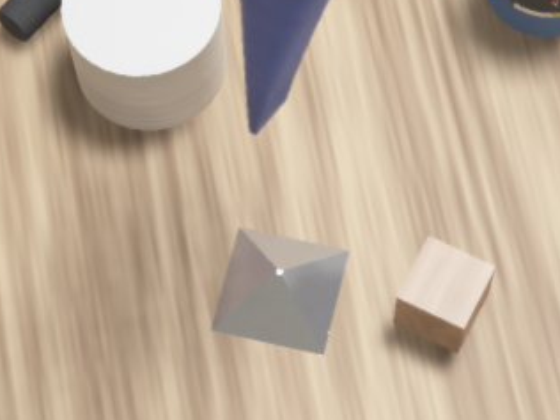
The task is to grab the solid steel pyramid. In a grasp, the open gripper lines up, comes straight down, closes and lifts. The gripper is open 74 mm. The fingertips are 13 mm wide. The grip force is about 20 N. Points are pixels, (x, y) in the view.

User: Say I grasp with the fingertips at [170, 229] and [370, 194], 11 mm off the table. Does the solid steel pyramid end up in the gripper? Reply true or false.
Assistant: false
